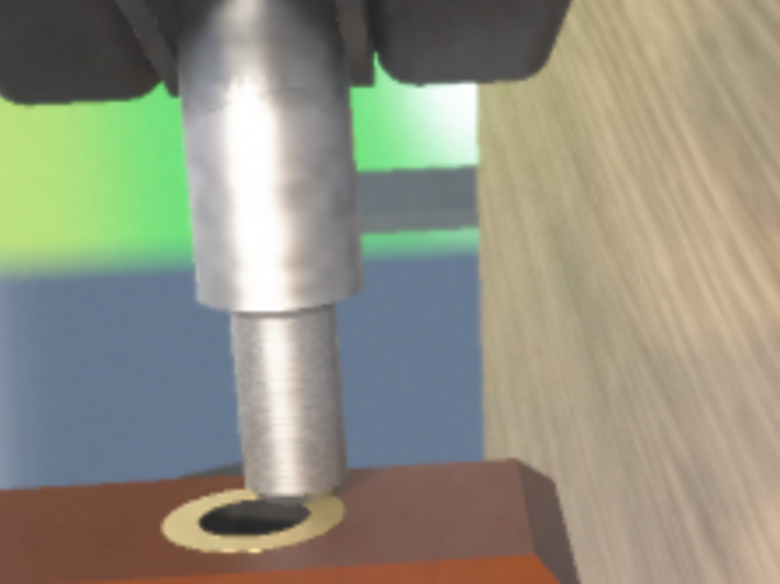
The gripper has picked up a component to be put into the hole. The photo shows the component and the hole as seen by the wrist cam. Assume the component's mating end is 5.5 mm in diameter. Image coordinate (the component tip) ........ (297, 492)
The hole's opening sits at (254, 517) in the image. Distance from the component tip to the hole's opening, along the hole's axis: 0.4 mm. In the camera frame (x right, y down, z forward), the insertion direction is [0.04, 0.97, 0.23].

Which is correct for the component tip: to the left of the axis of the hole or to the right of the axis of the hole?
Right
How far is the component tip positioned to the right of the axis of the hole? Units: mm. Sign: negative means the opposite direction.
2.4
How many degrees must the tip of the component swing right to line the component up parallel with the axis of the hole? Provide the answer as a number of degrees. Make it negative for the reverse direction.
0
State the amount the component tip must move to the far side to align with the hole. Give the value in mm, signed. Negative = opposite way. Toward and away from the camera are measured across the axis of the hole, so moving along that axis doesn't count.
-2.3
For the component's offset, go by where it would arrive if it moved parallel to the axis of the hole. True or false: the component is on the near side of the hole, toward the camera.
False
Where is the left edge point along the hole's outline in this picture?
(198, 523)
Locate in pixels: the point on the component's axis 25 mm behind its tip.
(260, 18)
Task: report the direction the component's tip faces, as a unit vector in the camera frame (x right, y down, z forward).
[0.04, 0.97, 0.23]
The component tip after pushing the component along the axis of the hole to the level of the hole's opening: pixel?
(298, 498)
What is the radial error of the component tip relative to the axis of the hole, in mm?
3.3 mm
